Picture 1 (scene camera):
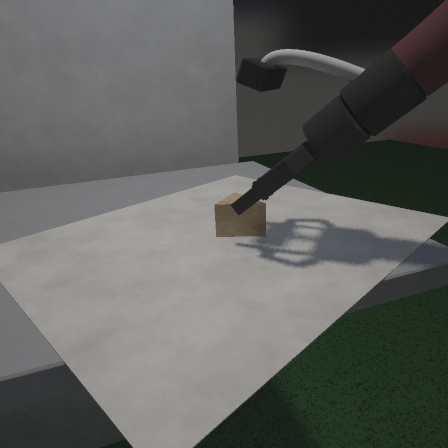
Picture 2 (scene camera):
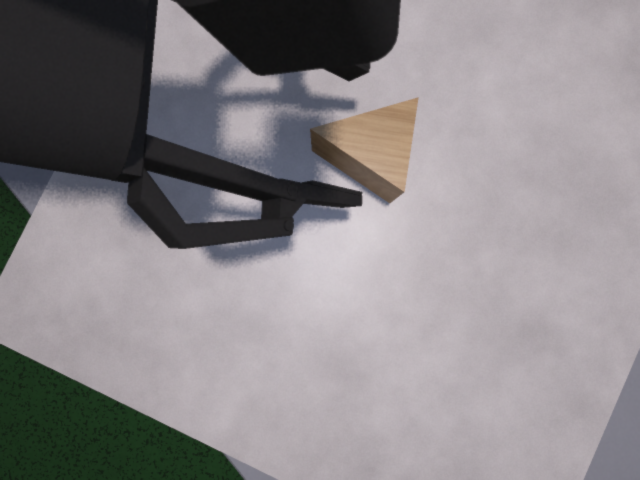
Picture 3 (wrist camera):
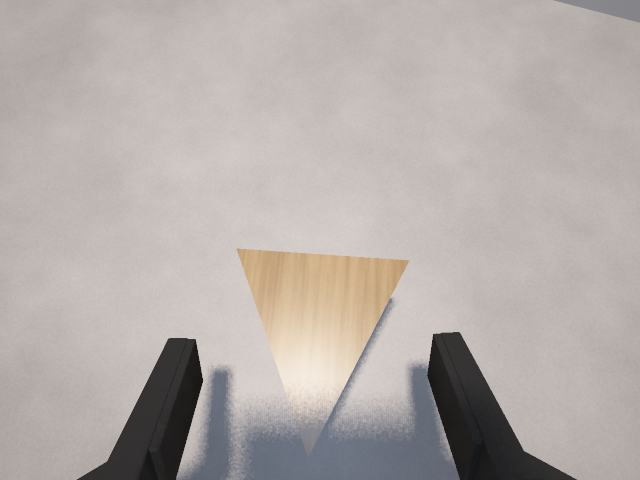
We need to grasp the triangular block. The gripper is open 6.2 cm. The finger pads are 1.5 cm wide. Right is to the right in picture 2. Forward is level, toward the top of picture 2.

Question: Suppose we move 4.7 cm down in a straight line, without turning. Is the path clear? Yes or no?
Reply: No
